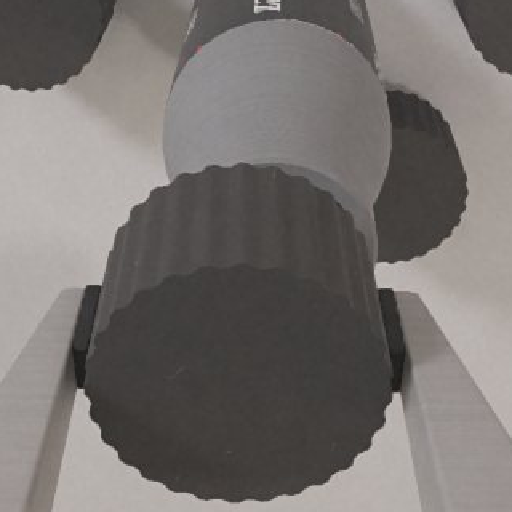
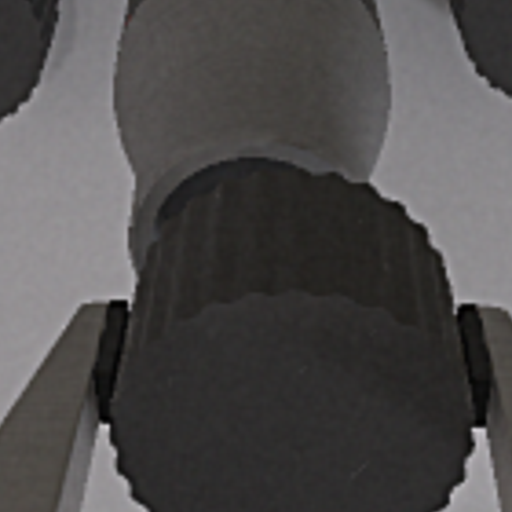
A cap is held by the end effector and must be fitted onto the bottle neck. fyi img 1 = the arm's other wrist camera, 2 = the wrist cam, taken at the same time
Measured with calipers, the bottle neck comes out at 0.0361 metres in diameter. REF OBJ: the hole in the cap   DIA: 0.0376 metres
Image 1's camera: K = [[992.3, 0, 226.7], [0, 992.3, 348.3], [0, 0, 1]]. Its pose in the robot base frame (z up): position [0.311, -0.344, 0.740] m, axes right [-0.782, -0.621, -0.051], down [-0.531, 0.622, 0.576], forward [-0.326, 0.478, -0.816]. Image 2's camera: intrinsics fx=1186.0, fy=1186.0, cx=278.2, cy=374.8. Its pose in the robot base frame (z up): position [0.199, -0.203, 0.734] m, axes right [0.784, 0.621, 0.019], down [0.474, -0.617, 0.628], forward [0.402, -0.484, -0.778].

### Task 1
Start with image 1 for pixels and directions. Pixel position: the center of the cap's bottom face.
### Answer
(239, 283)
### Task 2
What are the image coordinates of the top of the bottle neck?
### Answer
(273, 255)
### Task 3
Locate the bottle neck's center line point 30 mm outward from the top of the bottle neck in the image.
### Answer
(270, 355)
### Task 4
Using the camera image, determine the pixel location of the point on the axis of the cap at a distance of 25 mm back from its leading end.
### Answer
(238, 380)
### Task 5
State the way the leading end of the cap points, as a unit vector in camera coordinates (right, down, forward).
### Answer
[0.02, -0.60, 0.80]
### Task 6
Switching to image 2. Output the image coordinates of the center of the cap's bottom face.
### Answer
(293, 310)
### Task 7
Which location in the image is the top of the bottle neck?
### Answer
(253, 248)
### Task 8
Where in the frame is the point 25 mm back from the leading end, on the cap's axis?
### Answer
(291, 426)
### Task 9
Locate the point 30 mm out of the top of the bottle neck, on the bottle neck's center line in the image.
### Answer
(253, 379)
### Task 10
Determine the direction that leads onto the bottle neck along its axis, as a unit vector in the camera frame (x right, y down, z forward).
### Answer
[-0.02, -0.63, 0.78]
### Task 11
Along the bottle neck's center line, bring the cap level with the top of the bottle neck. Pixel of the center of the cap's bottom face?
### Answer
(290, 258)
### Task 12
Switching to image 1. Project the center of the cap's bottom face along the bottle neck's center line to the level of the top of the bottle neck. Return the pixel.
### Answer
(242, 245)
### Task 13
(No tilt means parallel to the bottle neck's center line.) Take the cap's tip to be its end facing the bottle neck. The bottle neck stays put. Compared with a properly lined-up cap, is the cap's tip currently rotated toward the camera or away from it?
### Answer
The tip is rotated 2° toward the camera.
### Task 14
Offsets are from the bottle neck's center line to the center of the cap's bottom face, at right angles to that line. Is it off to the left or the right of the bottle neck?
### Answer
left
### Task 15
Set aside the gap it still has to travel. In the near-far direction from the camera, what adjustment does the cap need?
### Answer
Move it farther from the camera.
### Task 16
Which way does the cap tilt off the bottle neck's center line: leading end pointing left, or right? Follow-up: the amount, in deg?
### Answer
left, 2 degrees
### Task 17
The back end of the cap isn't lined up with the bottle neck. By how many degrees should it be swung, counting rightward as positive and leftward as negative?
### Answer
-2°
